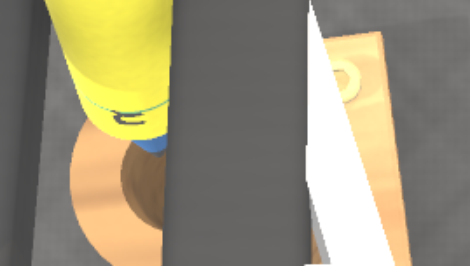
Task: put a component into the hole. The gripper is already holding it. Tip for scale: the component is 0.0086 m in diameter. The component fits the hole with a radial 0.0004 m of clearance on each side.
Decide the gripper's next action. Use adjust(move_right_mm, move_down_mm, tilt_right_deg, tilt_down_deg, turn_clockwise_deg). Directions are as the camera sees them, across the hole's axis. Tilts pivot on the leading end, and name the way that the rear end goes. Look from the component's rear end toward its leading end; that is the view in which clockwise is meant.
adjust(0.1, 0.7, -4, 15, 0)
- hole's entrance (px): [178, 173]
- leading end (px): [158, 152]
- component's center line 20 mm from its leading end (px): [127, 37]
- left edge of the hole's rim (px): [120, 174]
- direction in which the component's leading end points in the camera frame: [0.02, 0.49, 0.87]
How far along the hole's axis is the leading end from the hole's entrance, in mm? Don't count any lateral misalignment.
Can't tell exactly from nearly end-on: about 0 to 12 mm. A look from the side would settle it.
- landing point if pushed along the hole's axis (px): [177, 164]
